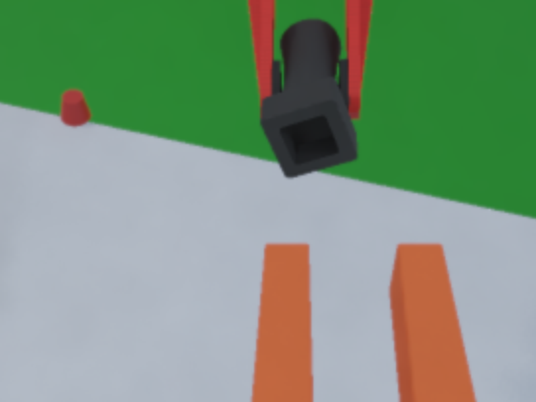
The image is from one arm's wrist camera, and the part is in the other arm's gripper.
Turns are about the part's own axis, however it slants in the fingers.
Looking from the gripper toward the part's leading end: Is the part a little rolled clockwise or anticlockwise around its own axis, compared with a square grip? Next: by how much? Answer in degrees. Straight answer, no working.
20° clockwise
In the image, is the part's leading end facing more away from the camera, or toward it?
Toward
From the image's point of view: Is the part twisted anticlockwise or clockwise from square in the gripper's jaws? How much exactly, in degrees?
20° anticlockwise
